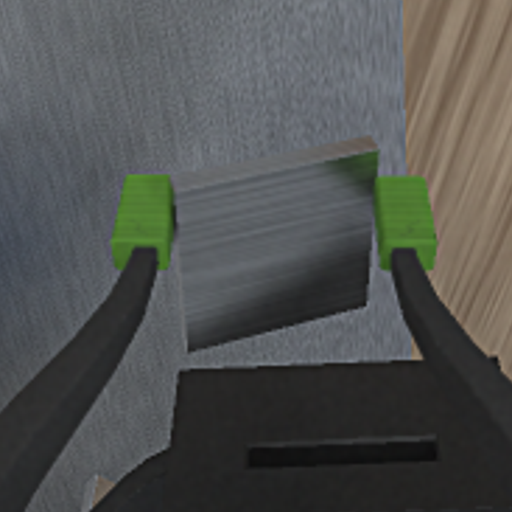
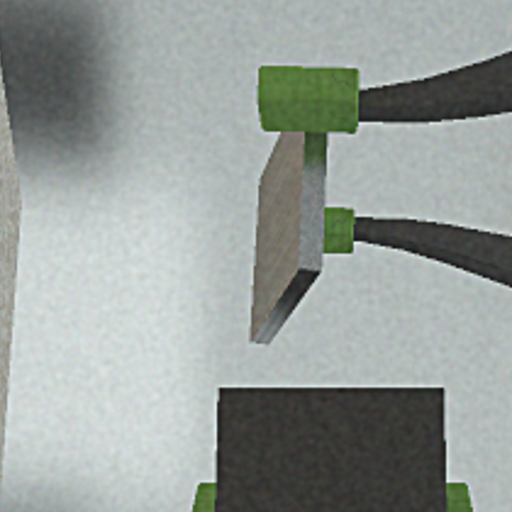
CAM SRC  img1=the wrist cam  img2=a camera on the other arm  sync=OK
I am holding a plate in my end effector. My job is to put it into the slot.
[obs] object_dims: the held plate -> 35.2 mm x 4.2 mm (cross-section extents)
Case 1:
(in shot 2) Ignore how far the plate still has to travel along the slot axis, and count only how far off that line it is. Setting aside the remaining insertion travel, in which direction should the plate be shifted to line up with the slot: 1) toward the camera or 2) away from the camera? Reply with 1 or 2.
2

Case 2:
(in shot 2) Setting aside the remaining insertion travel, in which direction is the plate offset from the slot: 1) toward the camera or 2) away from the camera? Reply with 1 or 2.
1

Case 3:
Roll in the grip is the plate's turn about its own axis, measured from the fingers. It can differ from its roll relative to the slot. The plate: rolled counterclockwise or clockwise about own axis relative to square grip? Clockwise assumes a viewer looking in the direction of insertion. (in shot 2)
counterclockwise

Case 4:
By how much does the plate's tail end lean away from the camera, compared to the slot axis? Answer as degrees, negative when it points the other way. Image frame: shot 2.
+4

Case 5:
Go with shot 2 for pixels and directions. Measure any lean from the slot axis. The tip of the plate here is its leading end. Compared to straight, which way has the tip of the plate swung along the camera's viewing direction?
Toward the camera

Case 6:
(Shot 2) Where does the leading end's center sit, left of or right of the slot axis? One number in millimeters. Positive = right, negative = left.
-14

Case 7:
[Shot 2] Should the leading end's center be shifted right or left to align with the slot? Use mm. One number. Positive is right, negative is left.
+14

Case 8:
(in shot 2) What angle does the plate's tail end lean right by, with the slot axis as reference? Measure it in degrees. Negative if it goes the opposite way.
+2

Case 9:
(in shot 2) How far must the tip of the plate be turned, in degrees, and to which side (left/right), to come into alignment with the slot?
2 degrees, right

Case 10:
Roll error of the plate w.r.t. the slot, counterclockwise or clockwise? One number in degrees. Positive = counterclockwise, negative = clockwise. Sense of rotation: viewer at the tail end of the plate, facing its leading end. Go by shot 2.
+19

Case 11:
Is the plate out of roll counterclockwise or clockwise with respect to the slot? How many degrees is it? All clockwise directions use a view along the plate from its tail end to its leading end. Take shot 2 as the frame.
counterclockwise, 19 degrees
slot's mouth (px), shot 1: [341, 451]
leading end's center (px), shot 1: [276, 321]
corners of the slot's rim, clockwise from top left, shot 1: [248, 445], [434, 438], [437, 458], [247, 465]
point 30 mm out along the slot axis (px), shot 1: [338, 339]
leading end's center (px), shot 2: [282, 311]
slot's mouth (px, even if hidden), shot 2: [355, 433]
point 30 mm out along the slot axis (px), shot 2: [355, 288]
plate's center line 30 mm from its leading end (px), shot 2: [289, 168]
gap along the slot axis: 21 mm
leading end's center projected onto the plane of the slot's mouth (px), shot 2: [280, 420]
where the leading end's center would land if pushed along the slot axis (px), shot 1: [282, 396]

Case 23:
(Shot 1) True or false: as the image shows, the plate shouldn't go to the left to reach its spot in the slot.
True

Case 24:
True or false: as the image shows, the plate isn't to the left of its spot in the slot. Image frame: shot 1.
False

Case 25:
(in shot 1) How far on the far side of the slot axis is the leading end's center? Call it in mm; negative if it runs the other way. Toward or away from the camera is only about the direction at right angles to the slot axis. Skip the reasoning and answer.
+14

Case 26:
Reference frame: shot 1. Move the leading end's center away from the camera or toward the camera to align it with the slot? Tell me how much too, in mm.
toward, 14 mm
